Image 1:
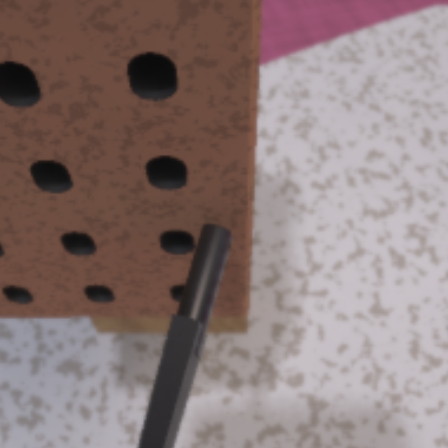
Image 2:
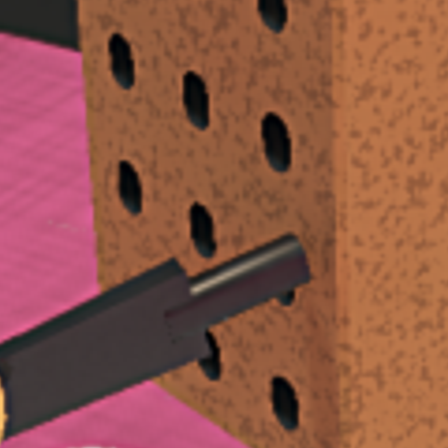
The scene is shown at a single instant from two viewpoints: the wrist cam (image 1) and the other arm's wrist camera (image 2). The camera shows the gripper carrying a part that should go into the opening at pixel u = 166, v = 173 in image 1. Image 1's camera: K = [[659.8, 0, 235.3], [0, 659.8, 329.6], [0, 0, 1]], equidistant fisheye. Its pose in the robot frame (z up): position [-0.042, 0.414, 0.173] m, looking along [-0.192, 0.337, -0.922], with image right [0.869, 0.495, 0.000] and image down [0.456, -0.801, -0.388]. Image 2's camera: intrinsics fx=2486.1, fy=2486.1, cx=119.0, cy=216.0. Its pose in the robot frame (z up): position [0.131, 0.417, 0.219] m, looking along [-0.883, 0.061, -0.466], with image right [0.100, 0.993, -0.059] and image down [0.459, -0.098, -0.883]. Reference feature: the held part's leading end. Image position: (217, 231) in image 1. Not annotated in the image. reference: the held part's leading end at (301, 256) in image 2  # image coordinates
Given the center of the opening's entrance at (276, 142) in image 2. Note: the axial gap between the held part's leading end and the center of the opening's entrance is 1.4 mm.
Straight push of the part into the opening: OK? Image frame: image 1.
No. Swing the part's rear end 14 degrees right and 15 degrees towards the camera, pivoting on its leading end. Move the part 5.6 mm left and 8.7 mm towards the camera. Then push it straight in.
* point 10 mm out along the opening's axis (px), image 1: (161, 260)
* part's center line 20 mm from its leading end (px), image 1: (167, 407)
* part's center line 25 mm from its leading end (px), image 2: (48, 371)
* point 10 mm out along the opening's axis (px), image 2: (187, 176)
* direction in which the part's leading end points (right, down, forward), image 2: [0.90, -0.40, 0.16]
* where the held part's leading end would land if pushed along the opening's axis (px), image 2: (313, 251)
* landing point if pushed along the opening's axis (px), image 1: (218, 221)
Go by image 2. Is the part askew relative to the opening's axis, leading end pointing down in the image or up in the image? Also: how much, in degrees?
up, 3 degrees
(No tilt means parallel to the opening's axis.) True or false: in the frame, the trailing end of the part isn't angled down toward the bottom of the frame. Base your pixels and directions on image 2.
False
